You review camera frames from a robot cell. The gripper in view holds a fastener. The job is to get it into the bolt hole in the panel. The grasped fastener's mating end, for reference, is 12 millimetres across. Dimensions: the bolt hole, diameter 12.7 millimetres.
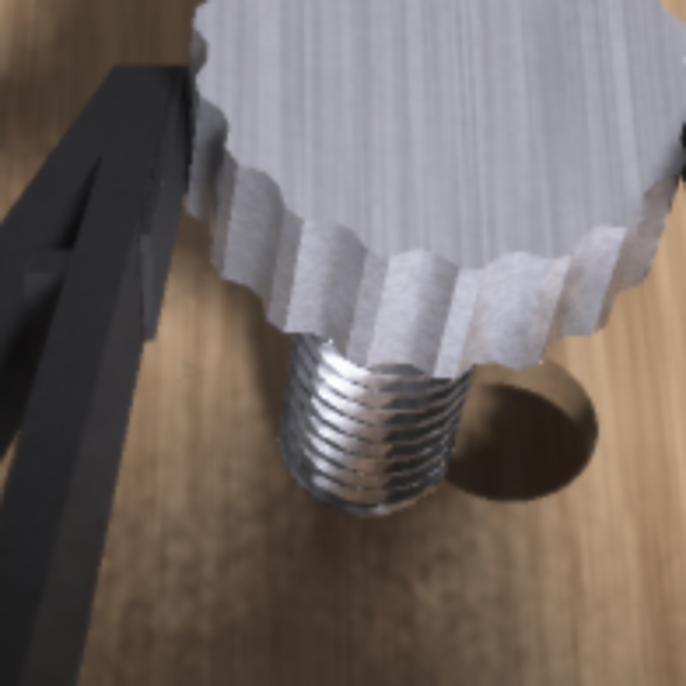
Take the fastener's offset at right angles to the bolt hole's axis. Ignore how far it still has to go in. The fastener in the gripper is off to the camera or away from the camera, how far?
To the camera, 4 mm.
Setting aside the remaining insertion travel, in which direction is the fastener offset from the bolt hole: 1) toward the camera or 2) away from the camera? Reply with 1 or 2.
1
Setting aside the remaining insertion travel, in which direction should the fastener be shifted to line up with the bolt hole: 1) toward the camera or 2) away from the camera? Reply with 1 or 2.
2
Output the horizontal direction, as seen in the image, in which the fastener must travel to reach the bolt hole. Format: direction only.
right
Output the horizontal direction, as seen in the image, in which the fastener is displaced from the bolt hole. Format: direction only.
left
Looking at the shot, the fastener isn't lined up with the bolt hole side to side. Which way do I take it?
Right
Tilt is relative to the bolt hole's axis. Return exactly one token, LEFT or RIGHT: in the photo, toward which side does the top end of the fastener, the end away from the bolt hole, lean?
RIGHT
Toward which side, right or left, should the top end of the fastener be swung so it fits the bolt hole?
left
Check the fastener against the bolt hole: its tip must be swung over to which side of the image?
Right
